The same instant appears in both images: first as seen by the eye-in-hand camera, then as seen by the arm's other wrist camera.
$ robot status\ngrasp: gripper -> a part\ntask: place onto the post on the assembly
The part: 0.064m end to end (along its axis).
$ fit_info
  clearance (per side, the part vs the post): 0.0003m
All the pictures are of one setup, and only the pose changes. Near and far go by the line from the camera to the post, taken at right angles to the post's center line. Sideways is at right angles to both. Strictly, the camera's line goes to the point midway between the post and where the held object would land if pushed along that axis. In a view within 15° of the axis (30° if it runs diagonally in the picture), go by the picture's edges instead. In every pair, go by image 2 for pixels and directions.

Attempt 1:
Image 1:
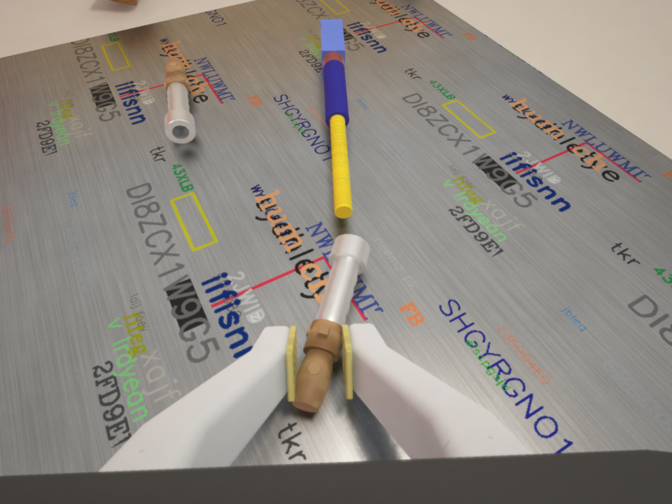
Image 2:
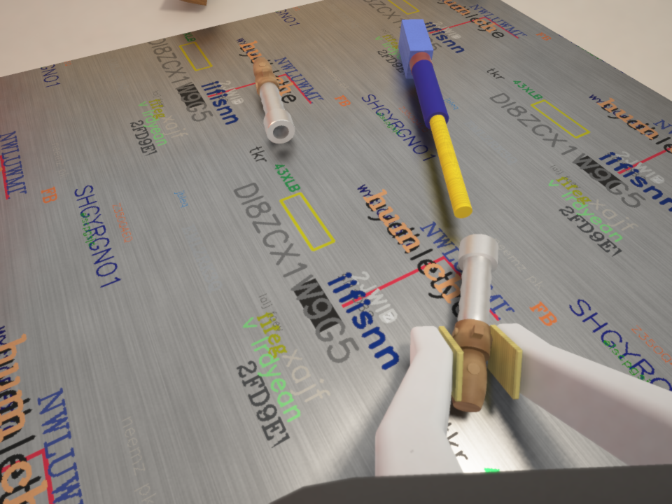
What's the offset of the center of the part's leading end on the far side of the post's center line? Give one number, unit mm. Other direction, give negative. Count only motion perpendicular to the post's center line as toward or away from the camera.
2
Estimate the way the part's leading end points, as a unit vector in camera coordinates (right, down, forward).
[0.25, -0.78, 0.58]
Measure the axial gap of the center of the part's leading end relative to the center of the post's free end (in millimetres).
17 mm

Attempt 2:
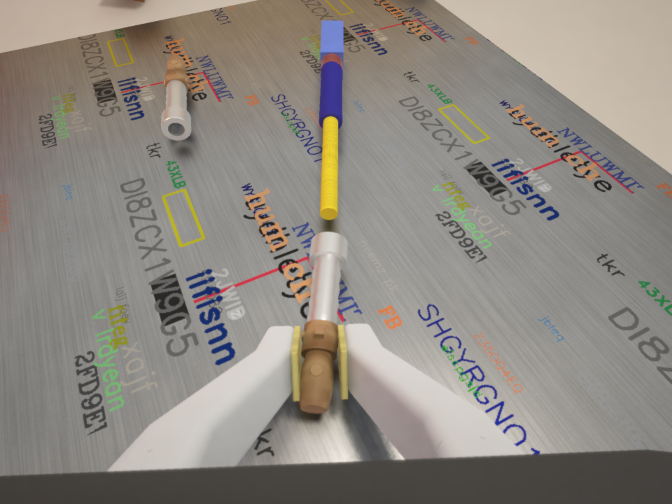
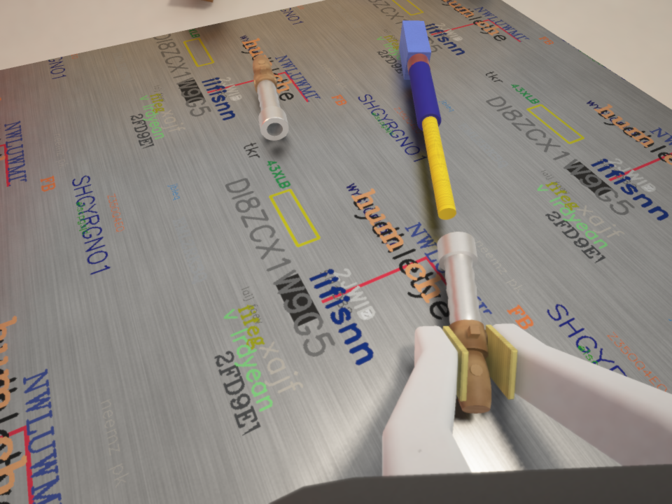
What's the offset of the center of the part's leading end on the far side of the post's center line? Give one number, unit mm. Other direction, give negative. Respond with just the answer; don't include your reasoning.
-1
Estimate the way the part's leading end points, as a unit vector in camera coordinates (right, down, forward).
[0.07, -0.80, 0.59]
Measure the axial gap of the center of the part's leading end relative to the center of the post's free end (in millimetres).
16 mm

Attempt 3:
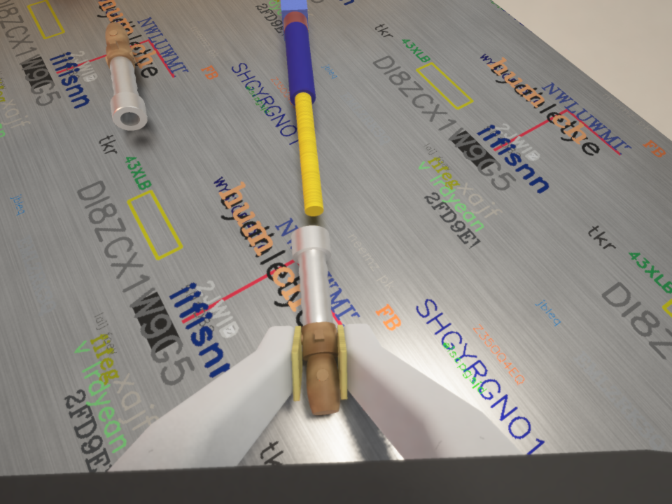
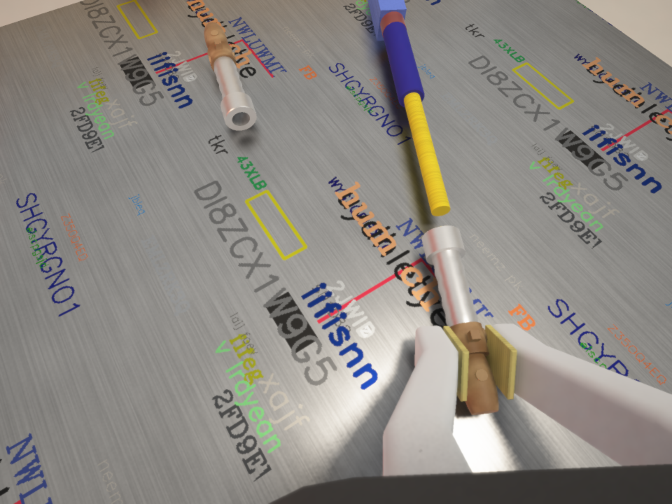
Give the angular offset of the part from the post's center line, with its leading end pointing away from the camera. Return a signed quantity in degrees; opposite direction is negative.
0.5
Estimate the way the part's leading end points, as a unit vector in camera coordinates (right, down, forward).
[-0.10, -0.88, 0.47]
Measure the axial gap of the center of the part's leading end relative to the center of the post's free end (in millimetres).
10 mm

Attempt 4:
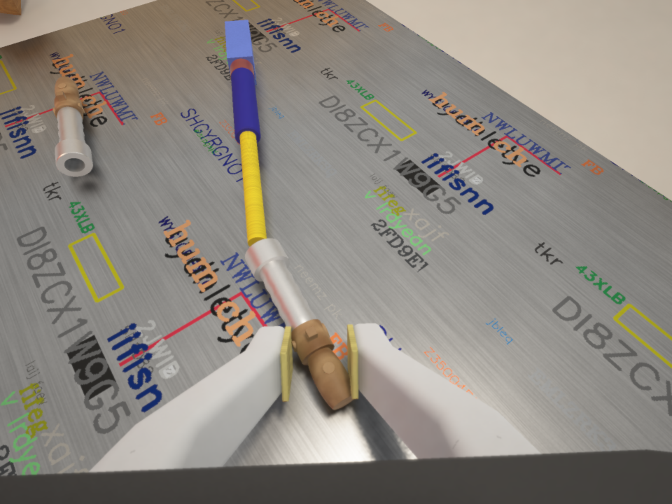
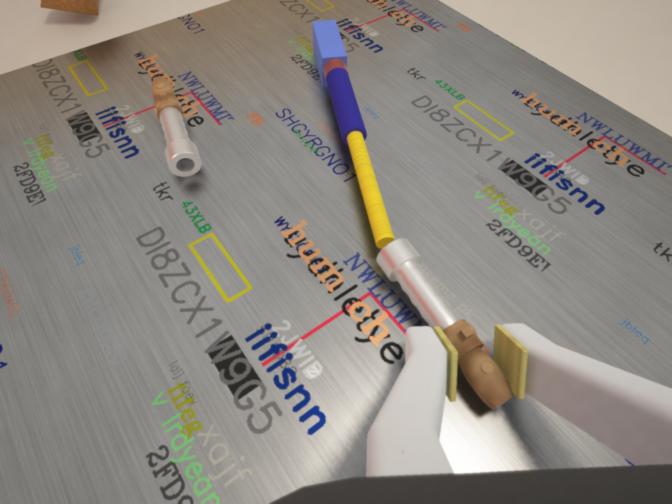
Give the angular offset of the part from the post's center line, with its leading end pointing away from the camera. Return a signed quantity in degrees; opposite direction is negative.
-5.8
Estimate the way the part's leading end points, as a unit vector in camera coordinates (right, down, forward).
[-0.48, -0.73, 0.48]
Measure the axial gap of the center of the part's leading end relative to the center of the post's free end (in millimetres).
4 mm

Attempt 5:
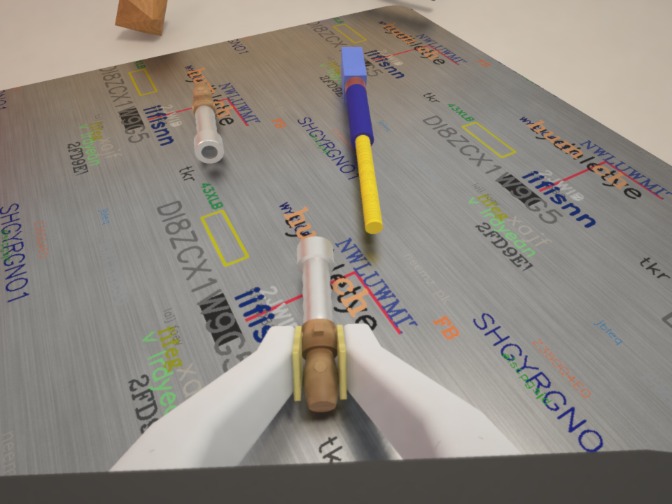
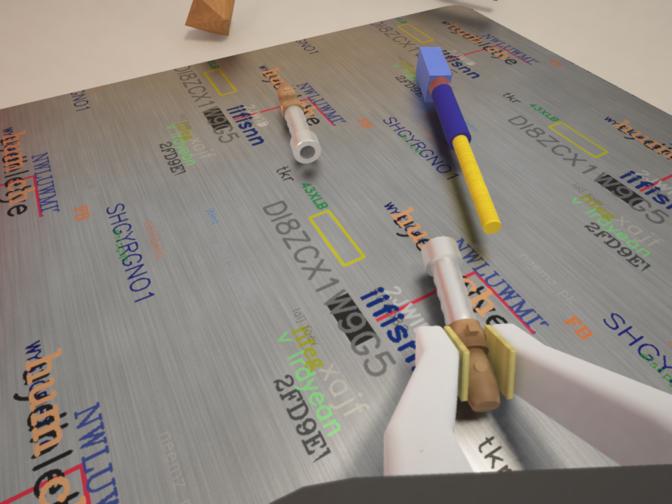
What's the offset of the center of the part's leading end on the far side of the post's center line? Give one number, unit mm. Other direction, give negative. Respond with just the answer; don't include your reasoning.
-11
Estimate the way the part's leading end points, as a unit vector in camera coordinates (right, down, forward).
[-0.07, -0.75, 0.66]
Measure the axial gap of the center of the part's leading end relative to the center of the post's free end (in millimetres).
11 mm

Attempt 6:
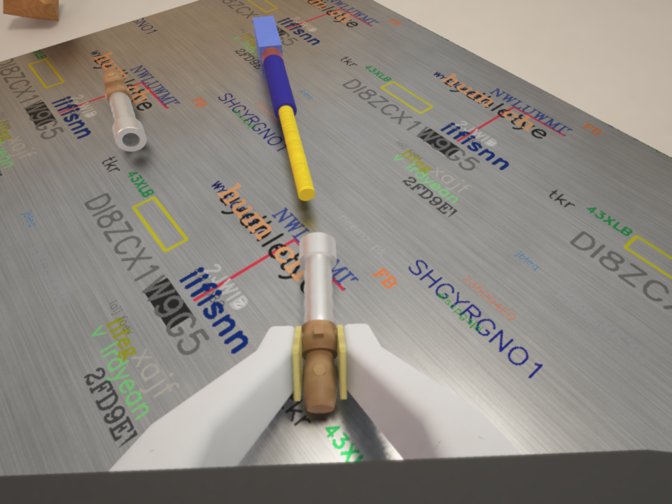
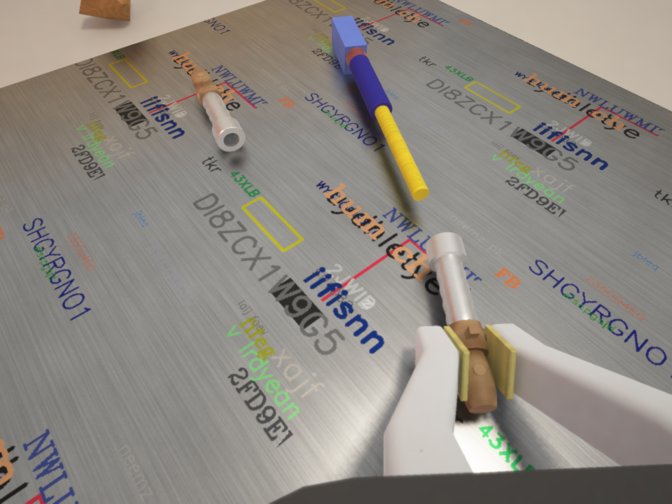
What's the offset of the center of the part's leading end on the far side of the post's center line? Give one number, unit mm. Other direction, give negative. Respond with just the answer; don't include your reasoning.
-1
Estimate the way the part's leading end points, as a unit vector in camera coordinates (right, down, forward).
[-0.04, -0.80, 0.60]
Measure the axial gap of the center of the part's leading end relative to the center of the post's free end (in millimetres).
28 mm
